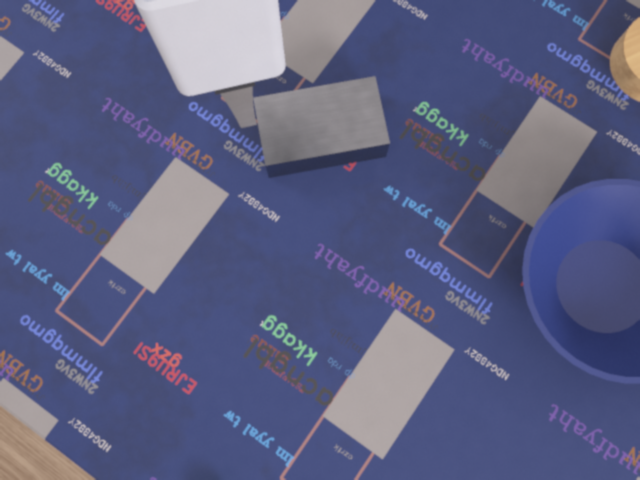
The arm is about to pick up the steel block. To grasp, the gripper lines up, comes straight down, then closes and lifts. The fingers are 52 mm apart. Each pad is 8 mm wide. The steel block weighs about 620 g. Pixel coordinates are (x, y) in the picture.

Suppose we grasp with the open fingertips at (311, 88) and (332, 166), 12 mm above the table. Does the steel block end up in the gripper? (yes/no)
yes
